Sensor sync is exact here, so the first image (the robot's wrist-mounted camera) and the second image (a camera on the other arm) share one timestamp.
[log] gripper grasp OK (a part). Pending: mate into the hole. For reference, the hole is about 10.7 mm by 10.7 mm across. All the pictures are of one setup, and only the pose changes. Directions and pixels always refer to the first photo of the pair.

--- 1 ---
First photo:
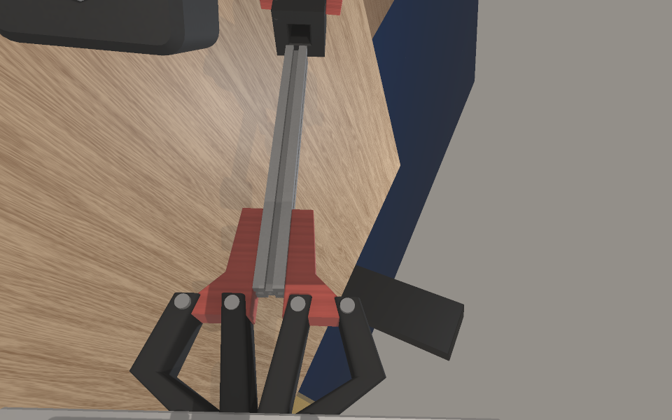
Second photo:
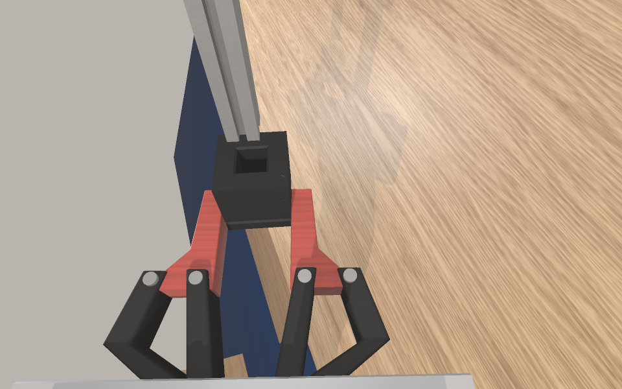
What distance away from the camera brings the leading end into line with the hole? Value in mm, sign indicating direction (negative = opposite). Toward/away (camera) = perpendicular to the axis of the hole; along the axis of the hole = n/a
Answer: 0.0
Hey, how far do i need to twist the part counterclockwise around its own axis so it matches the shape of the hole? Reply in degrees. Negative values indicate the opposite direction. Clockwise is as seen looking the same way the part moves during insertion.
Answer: 0
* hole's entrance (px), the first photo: (299, 35)
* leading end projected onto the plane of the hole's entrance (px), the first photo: (299, 35)

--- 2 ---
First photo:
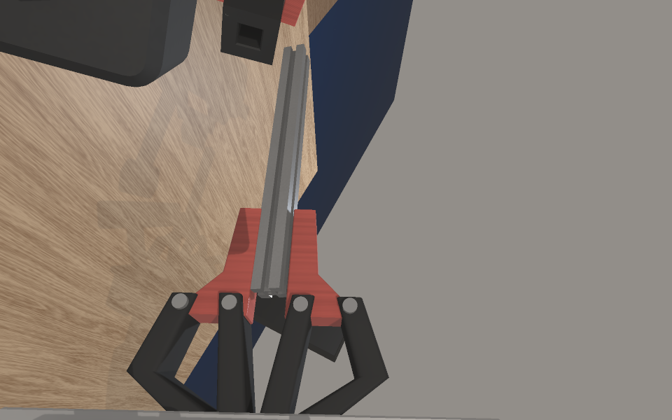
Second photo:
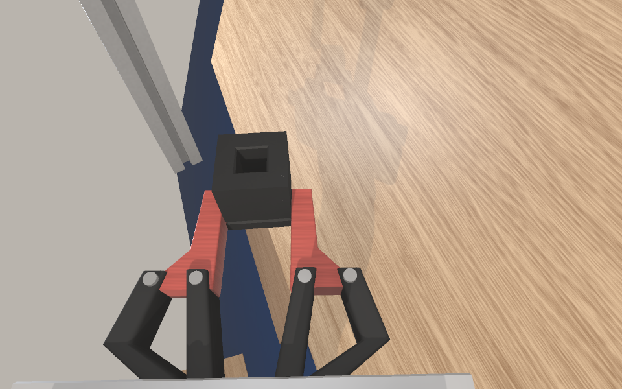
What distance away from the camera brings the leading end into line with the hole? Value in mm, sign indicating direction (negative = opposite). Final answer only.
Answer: -1.3
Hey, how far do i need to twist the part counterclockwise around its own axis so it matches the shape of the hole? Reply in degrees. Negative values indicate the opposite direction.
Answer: -30
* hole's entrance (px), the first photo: (249, 37)
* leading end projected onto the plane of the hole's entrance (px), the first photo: (297, 52)

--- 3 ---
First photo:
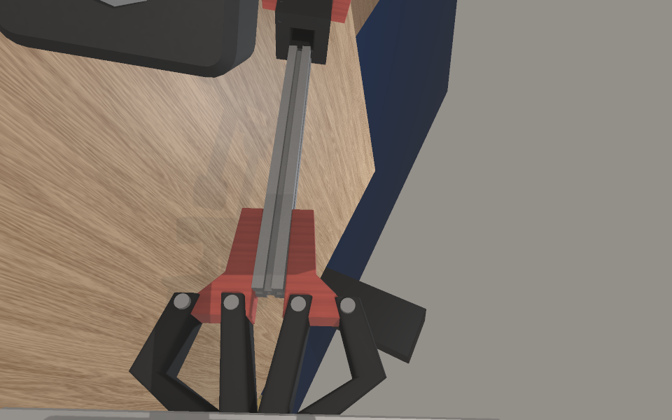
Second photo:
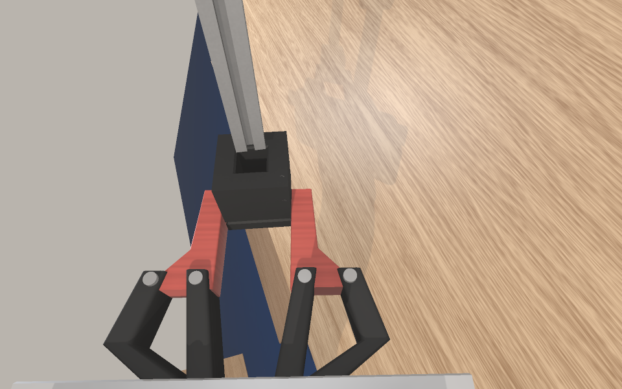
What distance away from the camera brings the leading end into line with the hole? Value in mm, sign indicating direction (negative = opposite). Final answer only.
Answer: -4.6
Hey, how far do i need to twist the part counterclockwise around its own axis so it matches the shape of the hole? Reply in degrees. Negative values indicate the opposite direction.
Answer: -6
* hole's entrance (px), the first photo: (302, 40)
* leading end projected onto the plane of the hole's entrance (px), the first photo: (301, 48)
